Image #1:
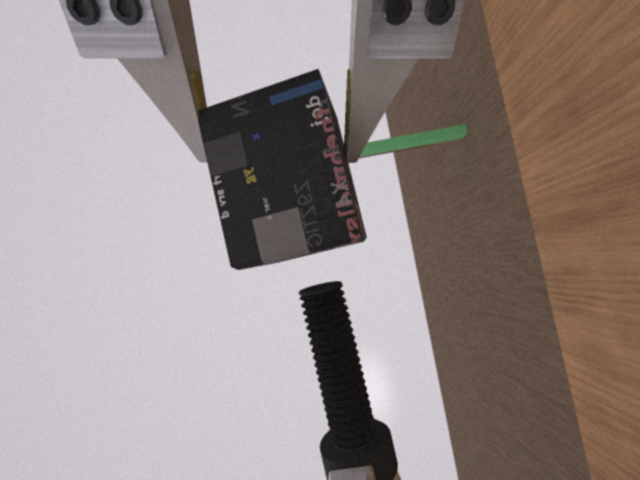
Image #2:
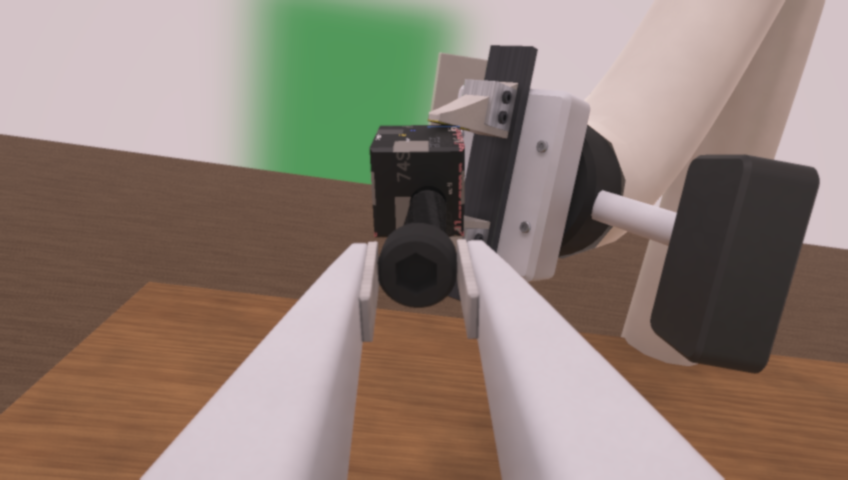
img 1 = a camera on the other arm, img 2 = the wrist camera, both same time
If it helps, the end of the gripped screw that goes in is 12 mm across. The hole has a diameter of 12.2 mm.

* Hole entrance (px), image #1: (317, 251)
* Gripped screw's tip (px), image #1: (320, 286)
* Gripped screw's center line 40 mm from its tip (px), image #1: (355, 439)
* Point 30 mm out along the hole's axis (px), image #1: (345, 368)
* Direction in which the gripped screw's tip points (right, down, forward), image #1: [-0.22, -0.97, 0.00]
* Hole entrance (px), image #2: (428, 203)
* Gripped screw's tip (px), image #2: (428, 208)
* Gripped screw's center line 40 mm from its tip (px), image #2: (418, 259)
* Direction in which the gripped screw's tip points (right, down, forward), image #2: [0.06, -0.36, 0.93]
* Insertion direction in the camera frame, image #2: [0.01, -0.38, 0.92]
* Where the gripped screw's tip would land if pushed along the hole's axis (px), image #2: (428, 199)
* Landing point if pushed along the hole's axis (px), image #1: (312, 253)
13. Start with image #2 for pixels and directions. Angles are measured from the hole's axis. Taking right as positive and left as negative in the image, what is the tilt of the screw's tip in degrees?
3°
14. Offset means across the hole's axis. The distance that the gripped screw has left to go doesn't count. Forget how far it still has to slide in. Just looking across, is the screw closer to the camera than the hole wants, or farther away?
closer
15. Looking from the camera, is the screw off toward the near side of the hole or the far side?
Near side
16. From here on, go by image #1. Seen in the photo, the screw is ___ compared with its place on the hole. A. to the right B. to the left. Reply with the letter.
B
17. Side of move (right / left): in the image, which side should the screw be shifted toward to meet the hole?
Right
